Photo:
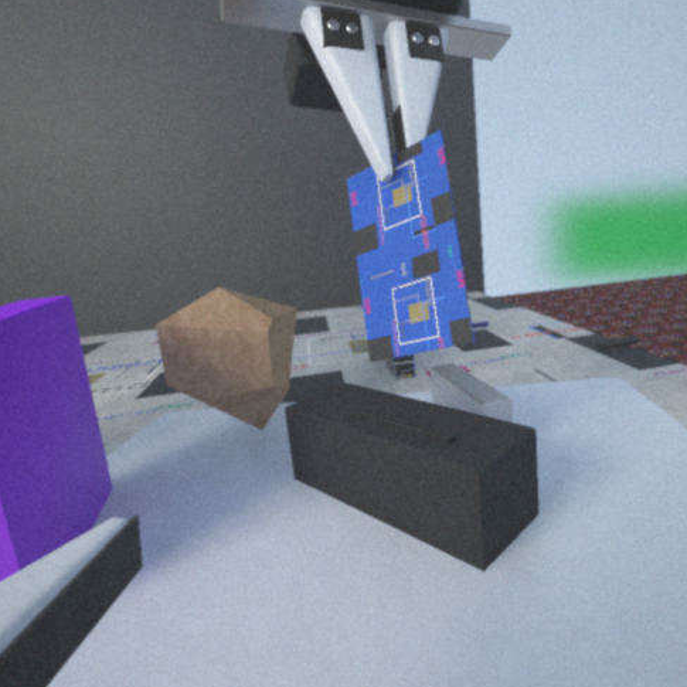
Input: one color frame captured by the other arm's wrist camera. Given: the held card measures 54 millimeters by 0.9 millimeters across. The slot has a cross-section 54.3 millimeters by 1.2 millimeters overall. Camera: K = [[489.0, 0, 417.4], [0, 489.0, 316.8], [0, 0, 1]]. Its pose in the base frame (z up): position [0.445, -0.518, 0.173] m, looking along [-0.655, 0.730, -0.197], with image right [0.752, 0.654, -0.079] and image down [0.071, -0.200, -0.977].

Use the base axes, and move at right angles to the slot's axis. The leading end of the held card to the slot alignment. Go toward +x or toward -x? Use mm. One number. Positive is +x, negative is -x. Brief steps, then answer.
Move to the right ≈ -11.4 mm, along [0.72, 0.69, 0.00]
Move away from the viewer ≈ -3.7 mm, along [-0.69, 0.72, 0.00]
x: -11.4 × 0.72 + -3.7 × -0.69 = -5.7 mm
Answer: -5.7
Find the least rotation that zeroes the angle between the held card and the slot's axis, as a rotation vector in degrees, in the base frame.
[12, 15, 0]
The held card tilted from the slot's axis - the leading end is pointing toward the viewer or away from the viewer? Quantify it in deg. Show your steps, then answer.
If it were straight, the held card would be seen about 74° from end-on
It's seen about 94° from end-on
Its top leans 94 - 74 = 20° away from the viewer, so its leading end points toward the viewer
Answer: 20° toward
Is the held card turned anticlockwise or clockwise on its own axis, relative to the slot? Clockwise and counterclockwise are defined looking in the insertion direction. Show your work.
Across its leading end, its midline runs from [373, 361] to [471, 342]
Matched to the slot, that would run from [376, 361] to [467, 343]
So it's rolled about 5° anticlockwise
Answer: Anticlockwise
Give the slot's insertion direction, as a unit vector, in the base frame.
[0.00, 0.00, -1.00]
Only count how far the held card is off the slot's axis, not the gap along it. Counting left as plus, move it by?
11.4 mm
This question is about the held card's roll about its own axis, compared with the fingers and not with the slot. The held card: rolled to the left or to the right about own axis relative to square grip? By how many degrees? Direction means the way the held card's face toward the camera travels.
30° right
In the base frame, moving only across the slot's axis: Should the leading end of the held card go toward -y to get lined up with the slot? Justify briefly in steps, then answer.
Move to the right ≈ -11.4 mm, along [0.72, 0.69, 0.00]
Move away from the viewer ≈ -3.7 mm, along [-0.69, 0.72, 0.00]
y: -11.4 × 0.69 + -3.7 × 0.72 = -10.5 mm
Answer: Yes
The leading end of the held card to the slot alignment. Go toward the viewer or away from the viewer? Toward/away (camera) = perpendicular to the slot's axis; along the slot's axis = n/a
Toward
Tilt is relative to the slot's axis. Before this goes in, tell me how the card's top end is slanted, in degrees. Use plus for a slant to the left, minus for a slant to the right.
+3°
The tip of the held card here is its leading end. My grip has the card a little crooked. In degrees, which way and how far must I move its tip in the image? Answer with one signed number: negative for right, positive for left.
3°
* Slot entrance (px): [396, 420]
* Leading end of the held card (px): [418, 353]
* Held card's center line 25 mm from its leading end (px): [409, 293]
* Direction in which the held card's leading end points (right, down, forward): [0.14, 0.98, -0.14]
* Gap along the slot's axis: 26.6 mm
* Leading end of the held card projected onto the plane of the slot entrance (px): [423, 414]
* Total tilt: 20°
